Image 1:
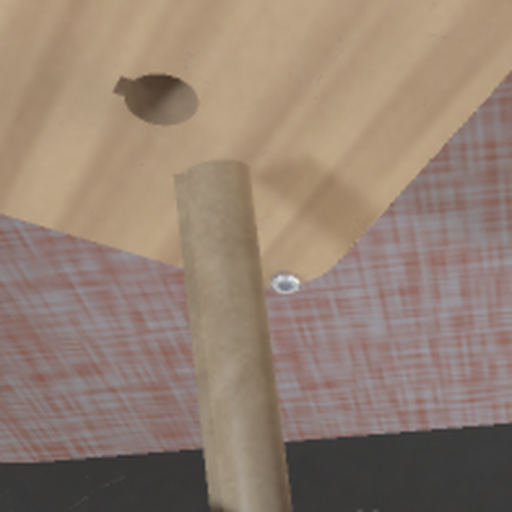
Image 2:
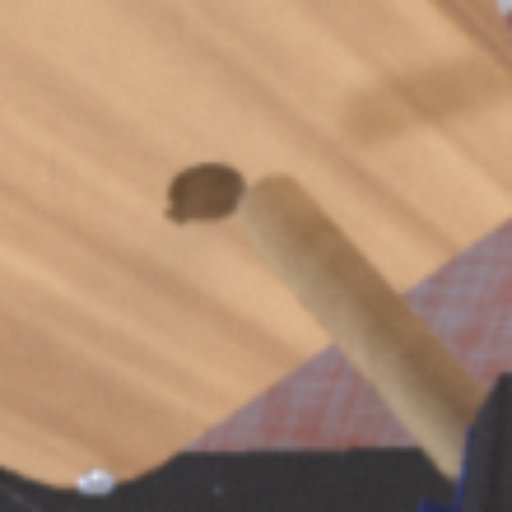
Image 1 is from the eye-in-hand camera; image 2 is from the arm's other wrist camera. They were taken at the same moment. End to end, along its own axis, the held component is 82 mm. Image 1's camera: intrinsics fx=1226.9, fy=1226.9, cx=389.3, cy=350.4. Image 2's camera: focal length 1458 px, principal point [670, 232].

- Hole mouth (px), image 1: [161, 100]
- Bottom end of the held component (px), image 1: [217, 172]
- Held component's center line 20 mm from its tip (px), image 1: [234, 319]
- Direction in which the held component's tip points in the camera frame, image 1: [-0.14, -0.97, 0.21]
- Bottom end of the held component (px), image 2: [268, 202]
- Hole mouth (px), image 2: [208, 192]
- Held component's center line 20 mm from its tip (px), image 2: [358, 305]
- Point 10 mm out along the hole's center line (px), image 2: [218, 247]
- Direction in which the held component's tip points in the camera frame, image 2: [-0.64, -0.59, 0.49]
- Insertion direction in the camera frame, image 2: [-0.33, -0.67, 0.66]
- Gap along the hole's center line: 9.1 mm
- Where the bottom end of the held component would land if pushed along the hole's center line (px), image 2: [257, 154]
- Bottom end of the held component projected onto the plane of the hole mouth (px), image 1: [220, 119]
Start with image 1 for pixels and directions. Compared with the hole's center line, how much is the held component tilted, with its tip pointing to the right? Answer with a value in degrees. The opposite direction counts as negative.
-10
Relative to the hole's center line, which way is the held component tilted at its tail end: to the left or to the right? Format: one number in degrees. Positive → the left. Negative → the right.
-10
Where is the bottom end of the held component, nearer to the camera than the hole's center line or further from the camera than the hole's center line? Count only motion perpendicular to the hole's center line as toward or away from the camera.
Further
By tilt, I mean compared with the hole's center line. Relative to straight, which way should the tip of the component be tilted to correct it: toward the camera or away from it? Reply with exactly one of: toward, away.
away
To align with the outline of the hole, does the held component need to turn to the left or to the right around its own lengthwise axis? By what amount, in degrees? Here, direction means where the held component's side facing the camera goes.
Right, 31 degrees
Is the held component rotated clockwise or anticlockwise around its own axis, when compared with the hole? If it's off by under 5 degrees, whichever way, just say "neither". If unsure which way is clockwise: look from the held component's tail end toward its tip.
Anticlockwise
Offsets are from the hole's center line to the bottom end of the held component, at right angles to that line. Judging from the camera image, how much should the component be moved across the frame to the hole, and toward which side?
7.8 mm toward the left
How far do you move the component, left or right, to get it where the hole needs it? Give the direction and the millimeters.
7.8 mm left
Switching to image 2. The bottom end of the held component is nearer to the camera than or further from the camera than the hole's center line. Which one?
Nearer
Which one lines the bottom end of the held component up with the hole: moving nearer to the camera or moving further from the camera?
Further
